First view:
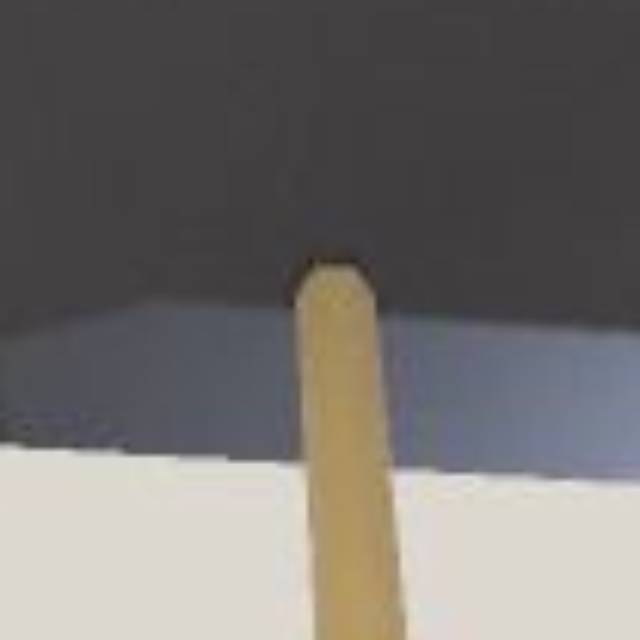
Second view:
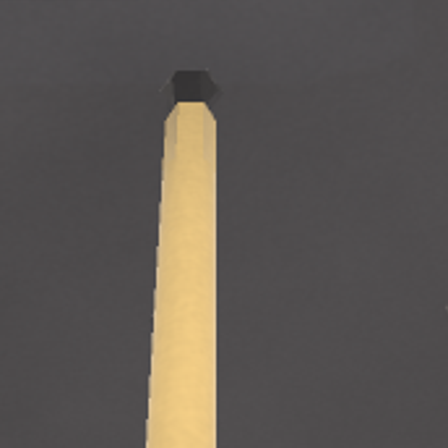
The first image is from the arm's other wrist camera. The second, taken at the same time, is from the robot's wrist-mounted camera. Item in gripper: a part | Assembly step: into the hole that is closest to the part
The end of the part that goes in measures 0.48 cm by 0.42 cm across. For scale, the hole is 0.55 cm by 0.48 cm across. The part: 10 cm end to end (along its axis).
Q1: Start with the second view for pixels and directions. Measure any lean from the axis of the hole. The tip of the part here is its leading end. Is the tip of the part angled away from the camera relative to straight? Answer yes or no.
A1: yes
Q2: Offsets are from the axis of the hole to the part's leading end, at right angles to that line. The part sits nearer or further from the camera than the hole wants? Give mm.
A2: Further, 0.9 mm.
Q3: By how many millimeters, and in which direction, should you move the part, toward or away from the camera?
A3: 0.9 mm toward the camera
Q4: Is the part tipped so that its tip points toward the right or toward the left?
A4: Its tip points toward the right.
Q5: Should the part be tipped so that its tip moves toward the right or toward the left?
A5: Its tip should move toward the left.
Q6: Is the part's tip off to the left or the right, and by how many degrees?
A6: The right, 4.3°
